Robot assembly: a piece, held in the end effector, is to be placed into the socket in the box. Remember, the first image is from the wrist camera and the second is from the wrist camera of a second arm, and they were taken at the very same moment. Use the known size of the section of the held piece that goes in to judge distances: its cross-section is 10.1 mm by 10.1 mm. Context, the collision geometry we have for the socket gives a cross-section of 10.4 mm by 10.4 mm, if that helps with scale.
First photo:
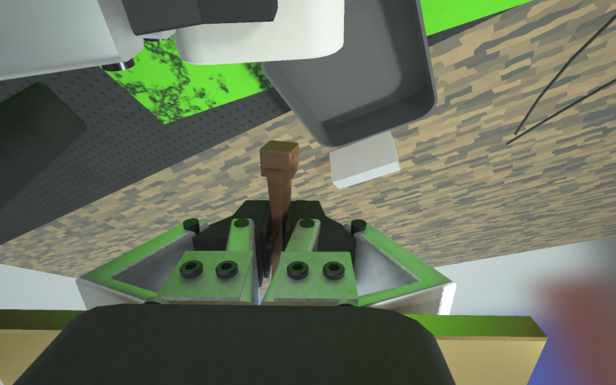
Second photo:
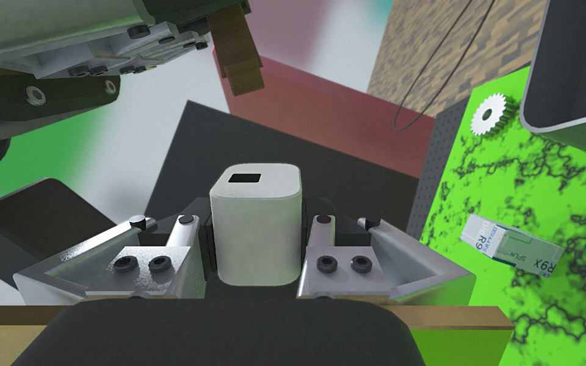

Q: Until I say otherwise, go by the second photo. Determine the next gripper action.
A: Tilt the piece's rear end 15° right and 2° away from the camera, pivoting on its tip. Twist it 13° clockwise, as seen from its rear end. Shift the piece 2.6 mm left and 0.5 mm toward the camera. Then guide it straight in.
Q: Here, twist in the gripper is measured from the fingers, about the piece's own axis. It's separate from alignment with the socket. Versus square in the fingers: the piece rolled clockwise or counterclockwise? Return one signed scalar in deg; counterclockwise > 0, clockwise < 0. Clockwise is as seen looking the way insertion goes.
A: 12
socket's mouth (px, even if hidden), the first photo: (261, 49)
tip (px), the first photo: (279, 145)
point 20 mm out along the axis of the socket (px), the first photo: (272, 124)
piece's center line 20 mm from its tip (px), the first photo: (280, 202)
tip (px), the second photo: (248, 91)
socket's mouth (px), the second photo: (245, 177)
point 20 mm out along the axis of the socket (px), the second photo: (241, 119)
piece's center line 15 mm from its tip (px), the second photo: (232, 40)
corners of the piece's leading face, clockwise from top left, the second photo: (233, 94), (260, 86), (264, 87), (234, 96)
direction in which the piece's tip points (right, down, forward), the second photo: [0.26, 0.88, 0.40]
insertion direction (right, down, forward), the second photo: [0.00, 0.94, 0.34]
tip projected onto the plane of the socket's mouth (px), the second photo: (252, 177)
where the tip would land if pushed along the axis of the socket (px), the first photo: (266, 46)
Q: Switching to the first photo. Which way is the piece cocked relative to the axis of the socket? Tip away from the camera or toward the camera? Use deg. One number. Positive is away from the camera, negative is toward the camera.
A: 14
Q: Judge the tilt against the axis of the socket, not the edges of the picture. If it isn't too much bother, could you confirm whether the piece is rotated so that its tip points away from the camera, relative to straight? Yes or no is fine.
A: Yes
